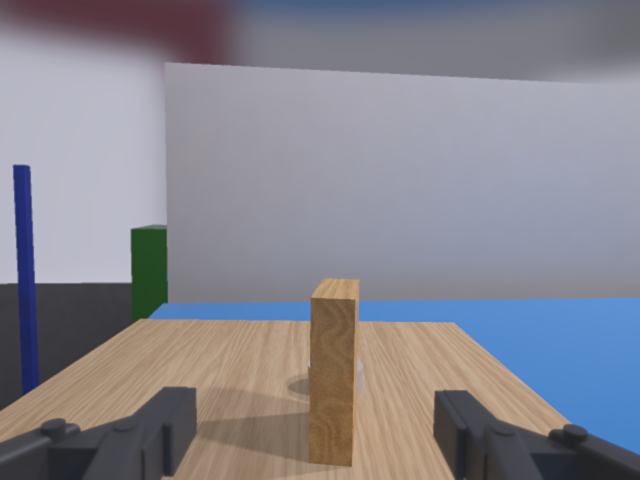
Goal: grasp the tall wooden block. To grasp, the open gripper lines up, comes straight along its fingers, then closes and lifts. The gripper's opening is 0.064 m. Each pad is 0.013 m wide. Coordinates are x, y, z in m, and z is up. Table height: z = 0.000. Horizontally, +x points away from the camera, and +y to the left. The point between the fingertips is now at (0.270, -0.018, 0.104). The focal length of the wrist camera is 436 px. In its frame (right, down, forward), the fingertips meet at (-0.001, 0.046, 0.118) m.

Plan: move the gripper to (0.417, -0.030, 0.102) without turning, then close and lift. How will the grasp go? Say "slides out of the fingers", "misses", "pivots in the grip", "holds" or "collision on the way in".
holds

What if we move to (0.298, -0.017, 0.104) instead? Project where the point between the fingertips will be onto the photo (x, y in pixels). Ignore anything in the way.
(312, 372)

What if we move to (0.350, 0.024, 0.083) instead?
(224, 372)
